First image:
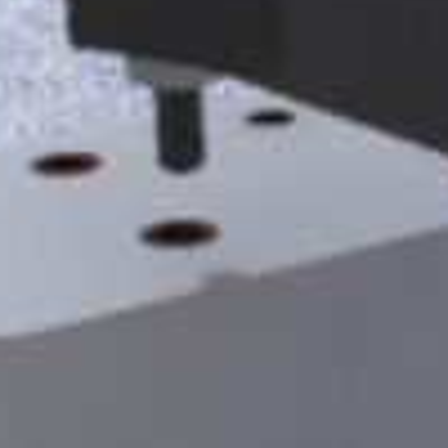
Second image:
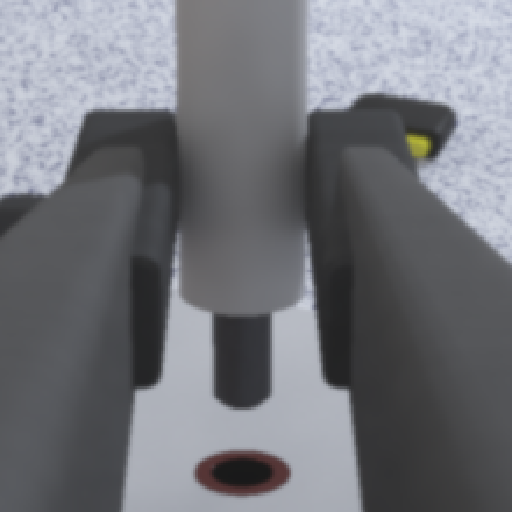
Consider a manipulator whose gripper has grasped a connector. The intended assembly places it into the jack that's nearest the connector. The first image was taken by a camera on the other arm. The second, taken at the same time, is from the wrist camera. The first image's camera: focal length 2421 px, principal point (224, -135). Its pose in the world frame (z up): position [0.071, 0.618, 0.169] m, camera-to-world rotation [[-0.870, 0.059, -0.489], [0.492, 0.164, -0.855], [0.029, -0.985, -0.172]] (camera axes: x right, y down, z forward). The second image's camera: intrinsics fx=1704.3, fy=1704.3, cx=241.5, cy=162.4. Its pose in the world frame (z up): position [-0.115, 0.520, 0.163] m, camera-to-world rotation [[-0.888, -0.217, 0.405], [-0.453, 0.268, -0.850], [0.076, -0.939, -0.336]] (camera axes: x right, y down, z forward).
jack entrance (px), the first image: (179, 234)
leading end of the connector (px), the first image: (182, 168)
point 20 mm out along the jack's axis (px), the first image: (170, 63)
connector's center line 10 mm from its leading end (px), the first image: (177, 82)
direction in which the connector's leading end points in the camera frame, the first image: [0.05, 0.98, 0.21]
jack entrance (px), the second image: (242, 472)
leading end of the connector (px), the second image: (242, 401)
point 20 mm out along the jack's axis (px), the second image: (242, 276)
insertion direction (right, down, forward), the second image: [0.00, 0.95, 0.30]
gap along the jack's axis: 7.9 mm
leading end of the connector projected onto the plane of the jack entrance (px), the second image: (242, 477)
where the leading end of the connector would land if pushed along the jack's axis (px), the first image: (185, 235)
